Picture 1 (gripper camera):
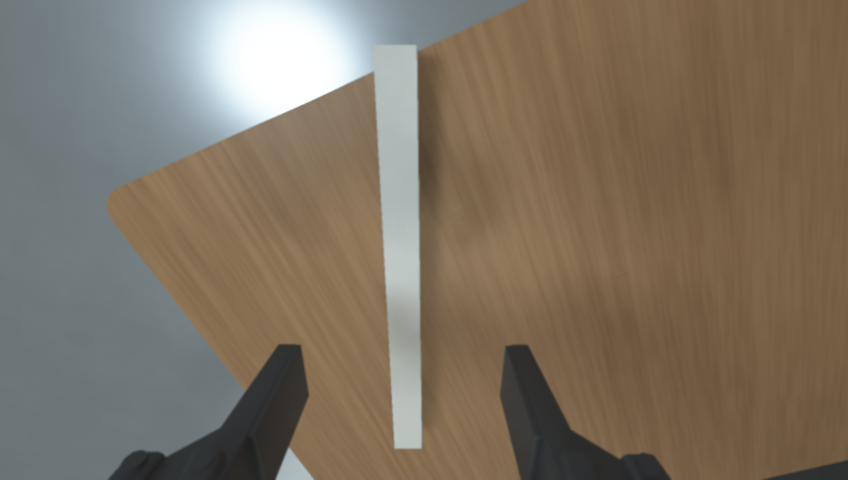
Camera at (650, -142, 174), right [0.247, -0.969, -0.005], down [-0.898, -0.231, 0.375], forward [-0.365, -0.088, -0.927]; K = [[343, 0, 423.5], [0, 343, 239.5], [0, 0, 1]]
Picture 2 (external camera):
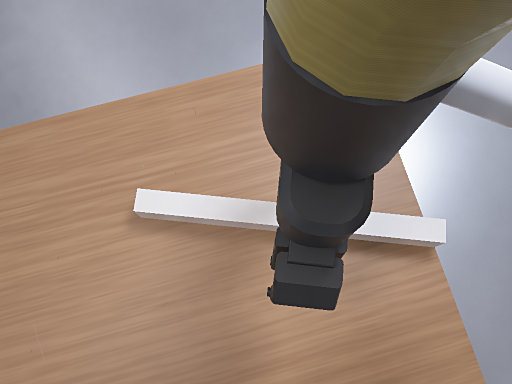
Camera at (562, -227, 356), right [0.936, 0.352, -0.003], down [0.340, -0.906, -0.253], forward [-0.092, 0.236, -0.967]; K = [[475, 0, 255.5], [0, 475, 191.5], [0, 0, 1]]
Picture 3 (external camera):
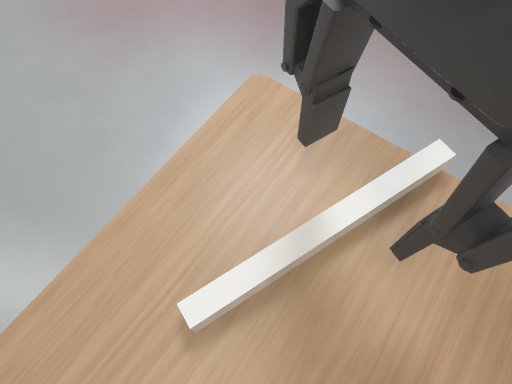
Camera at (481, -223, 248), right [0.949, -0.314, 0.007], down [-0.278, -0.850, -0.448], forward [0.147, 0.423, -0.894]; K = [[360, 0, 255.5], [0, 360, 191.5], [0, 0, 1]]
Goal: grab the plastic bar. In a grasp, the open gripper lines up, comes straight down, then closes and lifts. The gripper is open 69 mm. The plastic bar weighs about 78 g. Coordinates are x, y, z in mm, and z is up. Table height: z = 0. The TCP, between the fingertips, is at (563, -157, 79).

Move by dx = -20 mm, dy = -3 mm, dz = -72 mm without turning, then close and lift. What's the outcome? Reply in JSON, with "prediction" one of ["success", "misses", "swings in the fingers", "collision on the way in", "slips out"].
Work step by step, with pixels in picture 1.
Open fingertips: (347, 305) and (468, 305)
Their height above the table: 7 mm
Way in: clear.
The fingers overlap it by 16 mm from their tips.
Width at the pads: 16 mm
Once gripped, the pads press on it head-on.
Weight: about 78 g
Center of mass: (404, 284), 16 mm horizontally from the middle of where it's gripped
The pads can hold that.
Answer: {"prediction": "success"}
